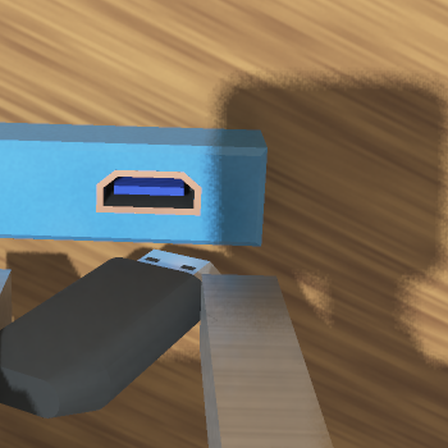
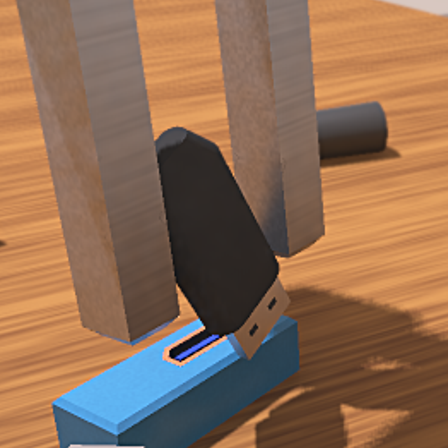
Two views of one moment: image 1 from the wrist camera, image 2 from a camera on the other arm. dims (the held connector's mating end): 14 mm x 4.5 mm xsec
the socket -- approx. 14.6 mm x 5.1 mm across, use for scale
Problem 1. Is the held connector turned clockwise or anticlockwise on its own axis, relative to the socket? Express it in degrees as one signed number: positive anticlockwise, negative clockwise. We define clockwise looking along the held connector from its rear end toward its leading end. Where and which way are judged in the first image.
1

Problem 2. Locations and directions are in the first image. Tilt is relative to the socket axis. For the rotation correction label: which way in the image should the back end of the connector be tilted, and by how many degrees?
Right, 27°

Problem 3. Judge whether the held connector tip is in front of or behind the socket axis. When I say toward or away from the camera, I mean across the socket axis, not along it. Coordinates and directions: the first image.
Behind

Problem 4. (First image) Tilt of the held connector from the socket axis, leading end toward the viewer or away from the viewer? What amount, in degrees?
1° away

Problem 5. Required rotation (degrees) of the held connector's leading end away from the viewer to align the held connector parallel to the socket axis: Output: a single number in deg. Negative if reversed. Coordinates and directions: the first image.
-1
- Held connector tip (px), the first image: (182, 267)
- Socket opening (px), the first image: (148, 192)
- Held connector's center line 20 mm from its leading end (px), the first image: (118, 315)
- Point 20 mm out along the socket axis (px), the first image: (146, 238)
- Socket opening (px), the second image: (198, 342)
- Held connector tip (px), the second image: (261, 327)
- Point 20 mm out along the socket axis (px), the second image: (188, 243)
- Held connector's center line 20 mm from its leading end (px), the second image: (219, 256)
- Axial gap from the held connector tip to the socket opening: 3.9 mm
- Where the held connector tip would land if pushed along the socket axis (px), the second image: (262, 346)
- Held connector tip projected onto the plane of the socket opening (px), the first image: (181, 258)
